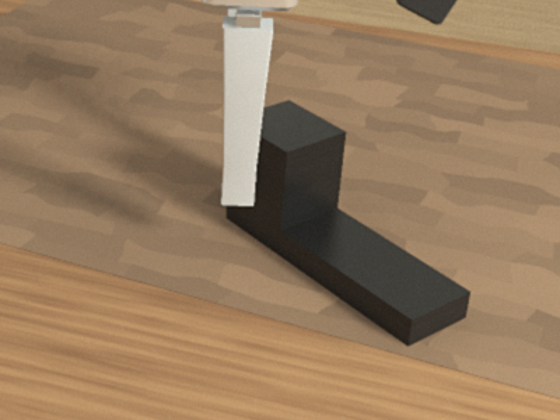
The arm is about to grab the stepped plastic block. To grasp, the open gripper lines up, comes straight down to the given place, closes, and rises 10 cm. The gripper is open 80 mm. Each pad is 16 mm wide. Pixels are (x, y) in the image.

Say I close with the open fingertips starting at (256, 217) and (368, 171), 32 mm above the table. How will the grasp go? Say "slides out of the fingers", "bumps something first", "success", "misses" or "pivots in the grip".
success
